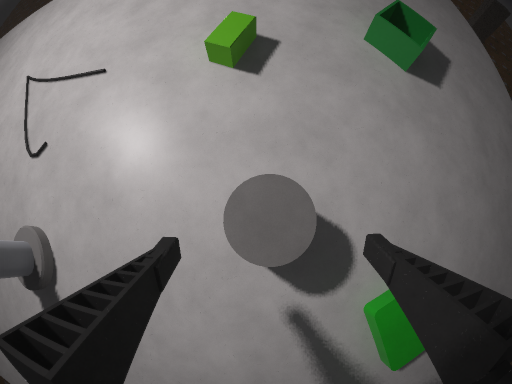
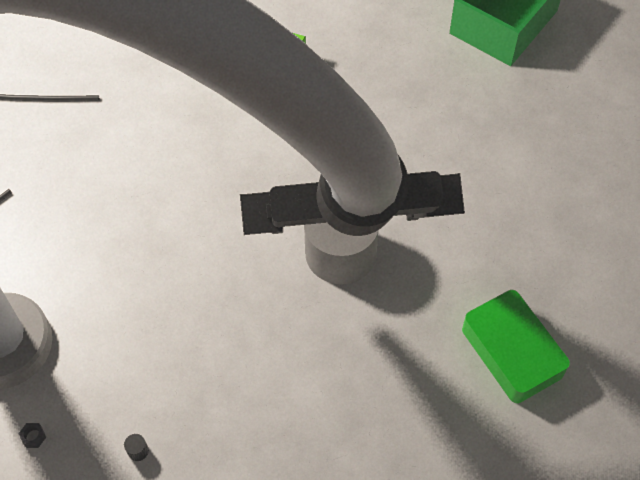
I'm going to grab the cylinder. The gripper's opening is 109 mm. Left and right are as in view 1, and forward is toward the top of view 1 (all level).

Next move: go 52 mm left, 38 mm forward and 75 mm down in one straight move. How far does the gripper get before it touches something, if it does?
About 47 mm
